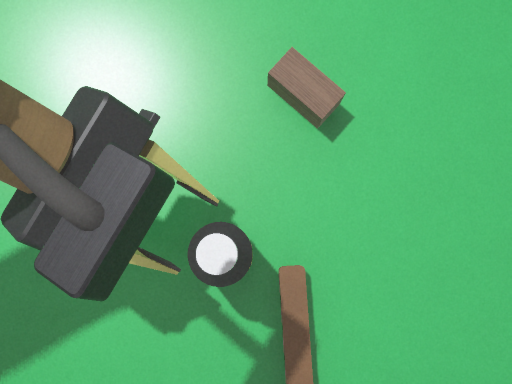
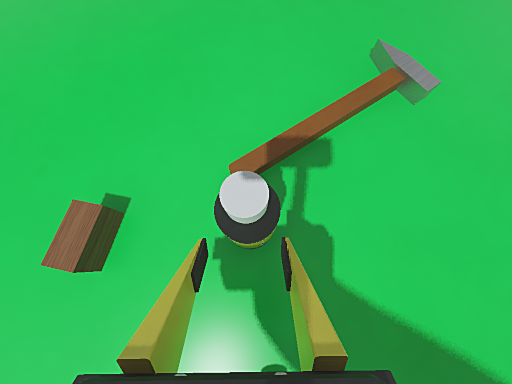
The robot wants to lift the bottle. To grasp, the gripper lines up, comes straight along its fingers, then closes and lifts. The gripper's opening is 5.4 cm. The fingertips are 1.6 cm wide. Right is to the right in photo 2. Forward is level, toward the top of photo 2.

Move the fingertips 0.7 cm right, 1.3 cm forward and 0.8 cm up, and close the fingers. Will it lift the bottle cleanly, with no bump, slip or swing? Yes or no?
No
